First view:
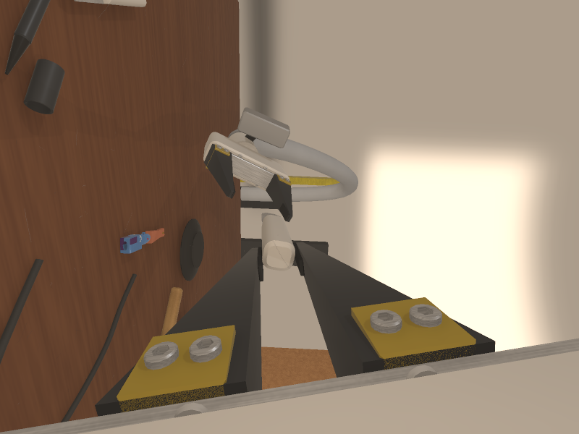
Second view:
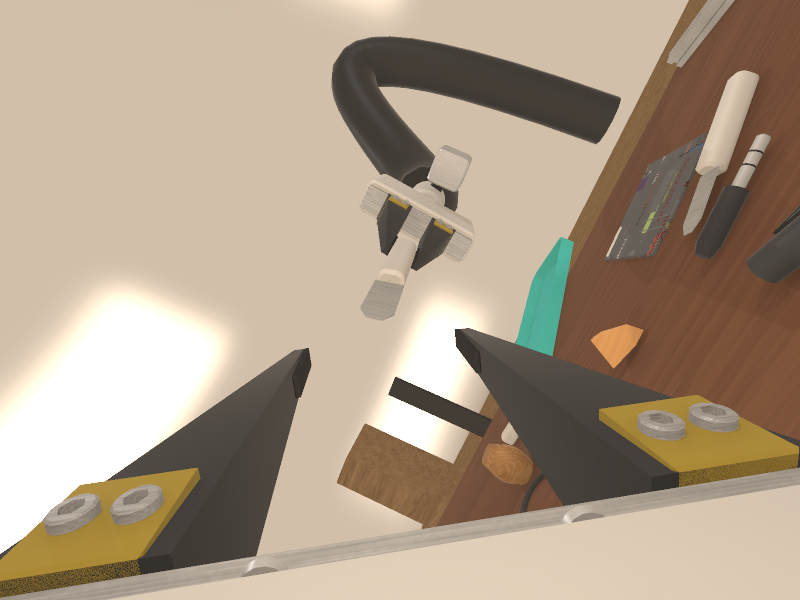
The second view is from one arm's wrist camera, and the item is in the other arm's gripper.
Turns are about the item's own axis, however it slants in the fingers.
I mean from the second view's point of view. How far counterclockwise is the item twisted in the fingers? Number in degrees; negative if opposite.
+18
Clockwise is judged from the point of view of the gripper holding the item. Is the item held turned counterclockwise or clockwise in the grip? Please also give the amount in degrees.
18° clockwise
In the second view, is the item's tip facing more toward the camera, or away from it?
Toward
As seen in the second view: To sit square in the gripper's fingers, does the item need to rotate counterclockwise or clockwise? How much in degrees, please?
18° clockwise
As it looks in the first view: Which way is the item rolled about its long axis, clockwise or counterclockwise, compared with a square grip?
Clockwise
